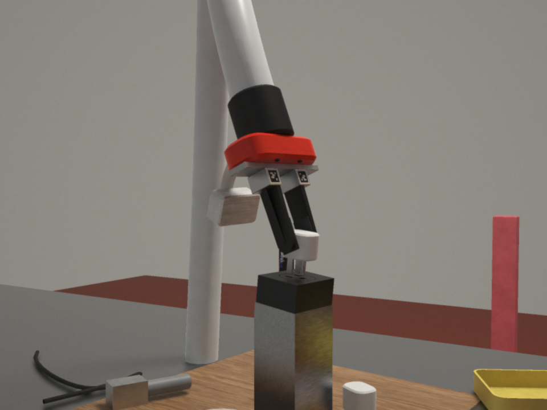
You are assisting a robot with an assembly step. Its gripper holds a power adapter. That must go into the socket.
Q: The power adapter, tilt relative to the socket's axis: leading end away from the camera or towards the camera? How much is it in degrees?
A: 0°

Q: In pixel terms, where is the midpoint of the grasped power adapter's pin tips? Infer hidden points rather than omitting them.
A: (297, 274)

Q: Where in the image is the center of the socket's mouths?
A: (297, 277)

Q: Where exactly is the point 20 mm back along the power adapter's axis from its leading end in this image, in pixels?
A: (299, 253)

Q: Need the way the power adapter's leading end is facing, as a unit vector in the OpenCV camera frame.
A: [-0.08, 0.99, 0.11]

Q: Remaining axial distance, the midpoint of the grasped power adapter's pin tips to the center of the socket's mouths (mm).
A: 2.7 mm

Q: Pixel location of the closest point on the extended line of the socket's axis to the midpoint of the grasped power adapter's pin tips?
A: (297, 274)

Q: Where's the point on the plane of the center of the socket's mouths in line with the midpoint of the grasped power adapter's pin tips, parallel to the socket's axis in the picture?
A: (297, 277)
